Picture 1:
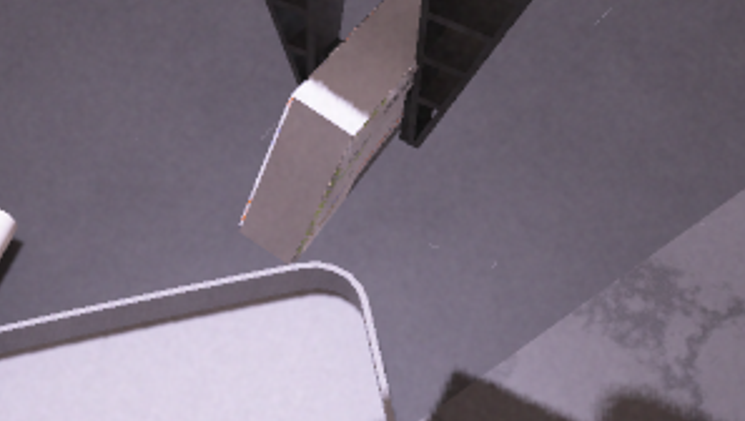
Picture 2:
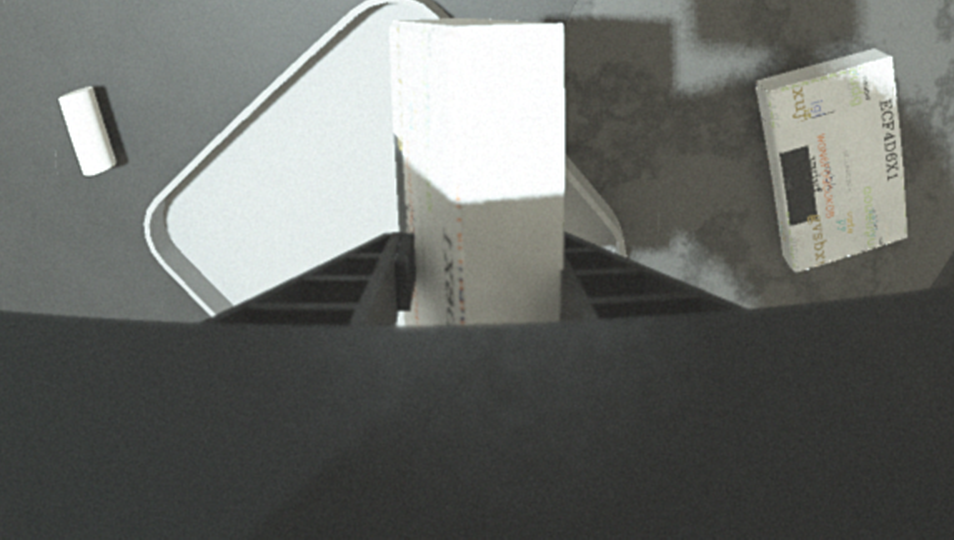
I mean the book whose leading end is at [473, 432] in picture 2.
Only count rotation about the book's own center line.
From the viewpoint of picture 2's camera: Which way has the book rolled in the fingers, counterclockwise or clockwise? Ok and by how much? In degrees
14.9° counterclockwise
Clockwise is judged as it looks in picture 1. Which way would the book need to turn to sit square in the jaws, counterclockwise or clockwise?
Counterclockwise
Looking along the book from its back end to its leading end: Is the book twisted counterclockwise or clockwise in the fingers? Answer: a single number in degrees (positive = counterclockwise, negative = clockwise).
14.9
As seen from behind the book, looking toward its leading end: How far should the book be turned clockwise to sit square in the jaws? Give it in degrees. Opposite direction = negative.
14.9
